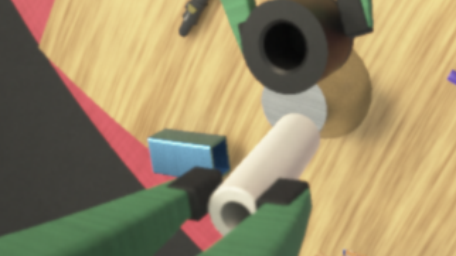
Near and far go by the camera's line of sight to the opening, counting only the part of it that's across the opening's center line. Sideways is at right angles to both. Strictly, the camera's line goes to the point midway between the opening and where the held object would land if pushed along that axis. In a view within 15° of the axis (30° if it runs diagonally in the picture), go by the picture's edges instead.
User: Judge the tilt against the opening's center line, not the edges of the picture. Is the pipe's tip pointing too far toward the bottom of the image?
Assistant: No
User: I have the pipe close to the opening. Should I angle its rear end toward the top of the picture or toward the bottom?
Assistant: Top
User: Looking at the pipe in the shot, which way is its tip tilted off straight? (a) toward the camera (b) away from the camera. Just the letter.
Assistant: b
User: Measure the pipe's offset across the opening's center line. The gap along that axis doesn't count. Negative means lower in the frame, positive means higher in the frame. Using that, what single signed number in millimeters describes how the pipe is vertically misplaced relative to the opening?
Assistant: -24 mm
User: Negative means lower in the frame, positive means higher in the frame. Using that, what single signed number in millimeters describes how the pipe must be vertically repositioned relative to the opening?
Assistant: +24 mm
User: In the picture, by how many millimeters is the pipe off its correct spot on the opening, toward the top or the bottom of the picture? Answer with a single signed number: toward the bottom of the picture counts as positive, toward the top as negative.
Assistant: +24 mm
